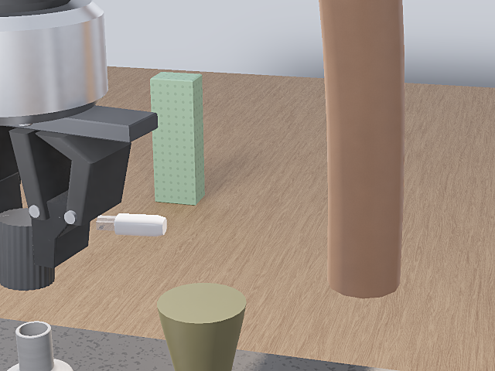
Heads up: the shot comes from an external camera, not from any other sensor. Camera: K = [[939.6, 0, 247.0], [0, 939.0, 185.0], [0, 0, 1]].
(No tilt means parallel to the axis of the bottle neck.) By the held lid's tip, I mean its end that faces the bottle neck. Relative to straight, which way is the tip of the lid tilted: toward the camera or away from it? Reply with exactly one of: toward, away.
toward
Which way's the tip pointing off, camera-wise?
Toward the camera.
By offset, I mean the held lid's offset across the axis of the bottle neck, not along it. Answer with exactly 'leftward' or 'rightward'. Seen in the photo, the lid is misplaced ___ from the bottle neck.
leftward
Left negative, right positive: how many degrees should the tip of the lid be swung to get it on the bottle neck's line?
4°
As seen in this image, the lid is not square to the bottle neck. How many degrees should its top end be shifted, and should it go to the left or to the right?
4 degrees, to the left
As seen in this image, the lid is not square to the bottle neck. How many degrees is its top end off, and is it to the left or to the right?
4 degrees, to the right
